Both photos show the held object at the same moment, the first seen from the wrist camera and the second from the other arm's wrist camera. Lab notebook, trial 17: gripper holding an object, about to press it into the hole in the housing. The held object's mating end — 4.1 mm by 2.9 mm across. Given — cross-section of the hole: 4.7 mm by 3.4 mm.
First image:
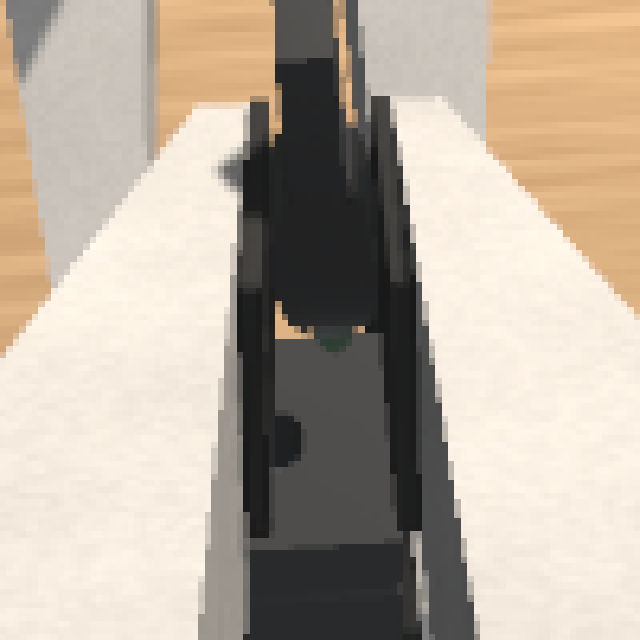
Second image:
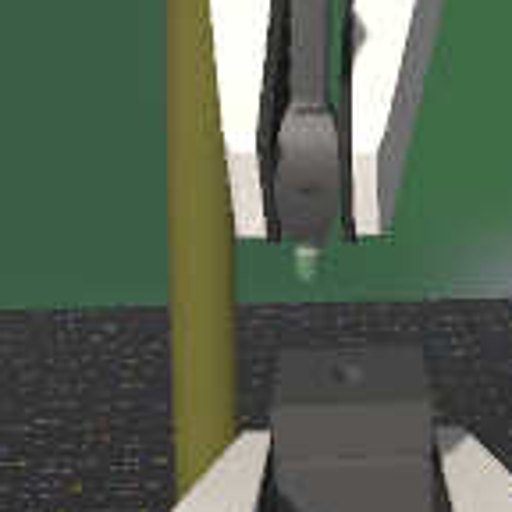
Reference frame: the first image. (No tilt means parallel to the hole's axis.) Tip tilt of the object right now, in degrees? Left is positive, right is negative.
-3°

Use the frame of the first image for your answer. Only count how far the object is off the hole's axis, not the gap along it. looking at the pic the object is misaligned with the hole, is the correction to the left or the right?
to the left
